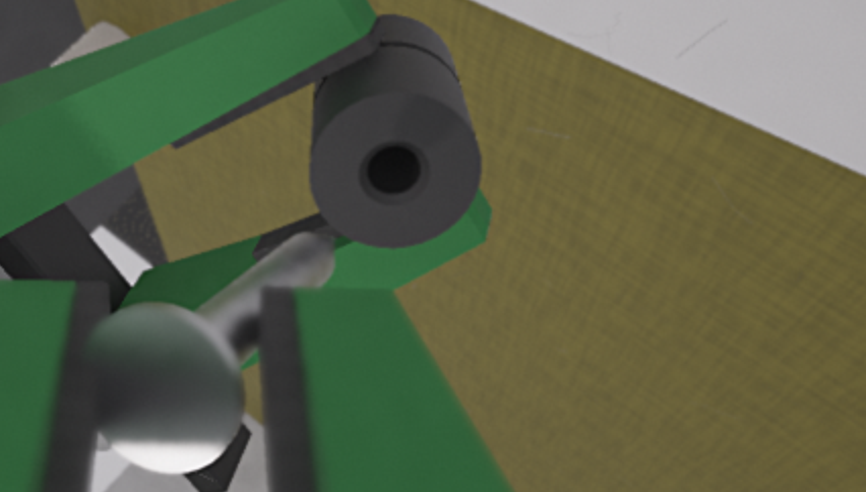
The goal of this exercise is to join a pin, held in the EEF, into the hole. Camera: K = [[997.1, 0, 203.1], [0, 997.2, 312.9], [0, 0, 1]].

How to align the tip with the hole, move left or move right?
Right
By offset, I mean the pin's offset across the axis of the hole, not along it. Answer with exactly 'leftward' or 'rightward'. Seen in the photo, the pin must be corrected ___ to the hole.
rightward
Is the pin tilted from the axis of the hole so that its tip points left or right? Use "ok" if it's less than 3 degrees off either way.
Right
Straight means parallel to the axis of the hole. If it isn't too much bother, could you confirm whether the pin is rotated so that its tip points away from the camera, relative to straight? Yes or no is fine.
Yes
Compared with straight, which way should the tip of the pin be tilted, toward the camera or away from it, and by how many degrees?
Toward the camera, 15°
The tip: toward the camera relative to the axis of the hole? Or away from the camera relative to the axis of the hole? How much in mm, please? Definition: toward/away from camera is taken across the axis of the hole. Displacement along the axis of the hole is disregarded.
Away, 2 mm
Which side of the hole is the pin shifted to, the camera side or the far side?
The far side, 2 mm.
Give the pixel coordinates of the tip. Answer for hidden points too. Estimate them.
[331, 239]
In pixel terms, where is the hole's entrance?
[394, 173]
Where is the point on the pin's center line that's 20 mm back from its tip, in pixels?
[257, 303]
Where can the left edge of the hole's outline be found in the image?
[367, 175]
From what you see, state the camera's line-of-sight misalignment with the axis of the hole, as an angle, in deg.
25 degrees
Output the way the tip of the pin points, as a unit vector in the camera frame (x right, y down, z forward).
[0.39, -0.31, 0.87]
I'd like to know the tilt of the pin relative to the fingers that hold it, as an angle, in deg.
29 degrees
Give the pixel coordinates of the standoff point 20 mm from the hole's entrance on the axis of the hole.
[405, 276]
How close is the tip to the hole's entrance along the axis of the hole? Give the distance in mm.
9 mm
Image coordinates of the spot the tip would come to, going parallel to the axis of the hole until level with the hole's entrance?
[331, 196]
